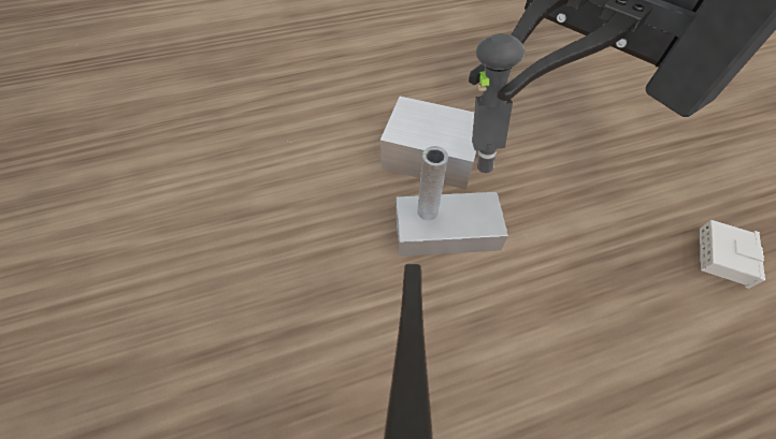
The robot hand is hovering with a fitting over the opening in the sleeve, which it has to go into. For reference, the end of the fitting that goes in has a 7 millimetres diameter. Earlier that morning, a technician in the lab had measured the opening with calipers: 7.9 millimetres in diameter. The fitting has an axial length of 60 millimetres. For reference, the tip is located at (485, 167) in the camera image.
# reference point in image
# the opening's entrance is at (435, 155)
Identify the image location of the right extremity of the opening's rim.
(444, 157)
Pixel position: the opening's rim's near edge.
(433, 162)
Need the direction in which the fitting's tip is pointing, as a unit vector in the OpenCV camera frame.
[0.07, 0.69, 0.72]
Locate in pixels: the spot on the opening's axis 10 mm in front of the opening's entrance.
(437, 140)
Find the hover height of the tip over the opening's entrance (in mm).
1 mm
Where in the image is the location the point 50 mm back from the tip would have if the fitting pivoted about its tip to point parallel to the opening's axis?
(513, 76)
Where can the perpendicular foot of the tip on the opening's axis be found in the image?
(435, 154)
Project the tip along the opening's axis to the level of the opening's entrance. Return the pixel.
(484, 168)
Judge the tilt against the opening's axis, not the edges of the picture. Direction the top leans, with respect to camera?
Away from the camera.
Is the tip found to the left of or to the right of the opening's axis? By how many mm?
Right, 22 mm
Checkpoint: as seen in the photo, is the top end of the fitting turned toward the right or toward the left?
left
